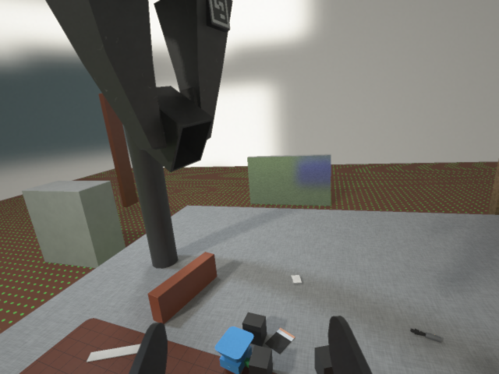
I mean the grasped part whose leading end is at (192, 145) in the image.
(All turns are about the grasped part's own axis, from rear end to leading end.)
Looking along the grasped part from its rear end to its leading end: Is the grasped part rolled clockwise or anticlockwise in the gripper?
clockwise
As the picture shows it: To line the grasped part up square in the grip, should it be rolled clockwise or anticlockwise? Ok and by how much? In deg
7.0 deg clockwise
